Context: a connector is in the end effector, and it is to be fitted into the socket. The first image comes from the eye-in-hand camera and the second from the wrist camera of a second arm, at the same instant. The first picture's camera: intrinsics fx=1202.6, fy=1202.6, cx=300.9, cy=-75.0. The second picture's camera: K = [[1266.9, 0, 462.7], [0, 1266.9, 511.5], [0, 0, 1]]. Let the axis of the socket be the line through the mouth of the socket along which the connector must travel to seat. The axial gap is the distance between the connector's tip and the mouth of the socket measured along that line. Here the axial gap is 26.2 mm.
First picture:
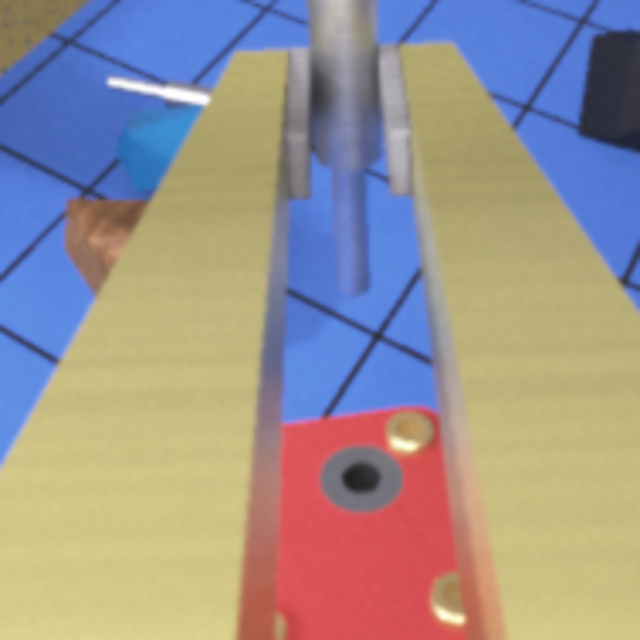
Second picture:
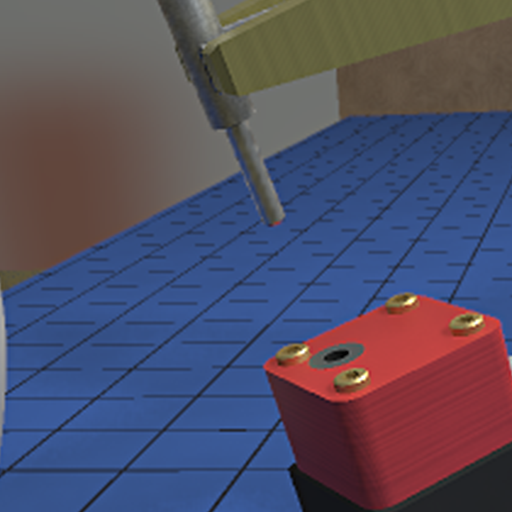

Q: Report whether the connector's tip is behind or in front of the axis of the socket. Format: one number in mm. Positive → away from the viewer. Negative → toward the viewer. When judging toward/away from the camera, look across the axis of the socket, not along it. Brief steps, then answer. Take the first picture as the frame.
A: The first picture: tip at (353, 290), socket at (361, 478)
The second picture: tip at (275, 222), socket at (336, 355)
Let g be the gap along the axis, d the offset away from the first picture's camera, and s the offset to the right in the first picture
s ≈ 0.1 mm
In the first picture it looks 20.2 mm out along the axis: 0.68 g + 0.73 d = 20.2
In the second picture it looks 24.2 mm out along the axis: 0.94 g - 0.09 d + 0.34 s = 24.2
Solving: g = 26.0 mm, d = 3.4 mm
Answer: 3.4
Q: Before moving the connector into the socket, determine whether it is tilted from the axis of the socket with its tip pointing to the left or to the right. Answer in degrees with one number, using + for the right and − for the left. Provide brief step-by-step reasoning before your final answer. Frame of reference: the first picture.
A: Tip at (353, 290)
30 mm back along its center line: (344, 57)
If it were straight, that would be at (343, 68)
The difference has a component of 1.2 px to the right
At about 9.1 px/mm, that's 1.2 / 9.1 = 0.1 mm
Its back end leans asin(0.1 / 30) = 0° that way
Answer: 0
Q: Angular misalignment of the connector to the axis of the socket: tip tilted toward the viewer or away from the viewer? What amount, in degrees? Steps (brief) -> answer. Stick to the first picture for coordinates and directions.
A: If it were straight, the connector would be seen about 51° from end-on
It's seen about 55° from end-on
Its back end leans 55 - 51 = 4° away from the viewer, so its tip points toward the viewer
Answer: Toward, 4 deg
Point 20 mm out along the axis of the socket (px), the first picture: (355, 351)
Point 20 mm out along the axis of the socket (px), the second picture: (303, 250)
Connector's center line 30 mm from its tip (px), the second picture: (203, 46)
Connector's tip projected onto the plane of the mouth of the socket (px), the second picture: (319, 362)
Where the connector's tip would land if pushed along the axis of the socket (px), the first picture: (361, 457)
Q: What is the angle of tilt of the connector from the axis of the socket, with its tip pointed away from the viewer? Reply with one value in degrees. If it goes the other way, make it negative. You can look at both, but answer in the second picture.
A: 1
